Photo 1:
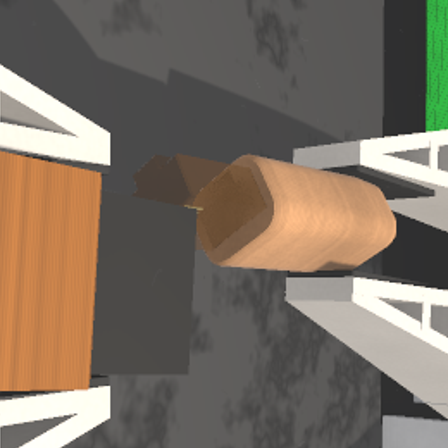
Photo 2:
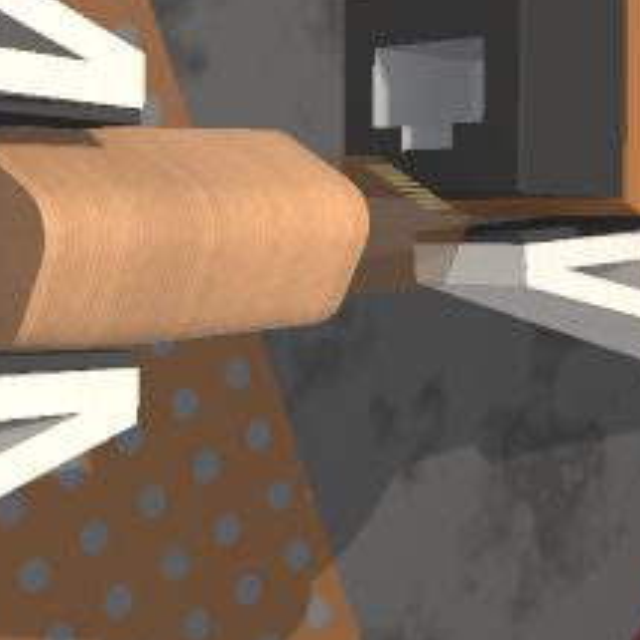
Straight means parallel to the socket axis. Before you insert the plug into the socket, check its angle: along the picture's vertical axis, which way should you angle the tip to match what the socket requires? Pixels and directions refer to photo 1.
Up
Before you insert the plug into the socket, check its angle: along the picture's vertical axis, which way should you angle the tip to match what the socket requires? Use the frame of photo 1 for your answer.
Up
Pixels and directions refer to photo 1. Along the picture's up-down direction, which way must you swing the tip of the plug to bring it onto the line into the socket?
Upward
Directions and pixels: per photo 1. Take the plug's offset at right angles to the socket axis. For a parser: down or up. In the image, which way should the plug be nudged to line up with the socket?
down
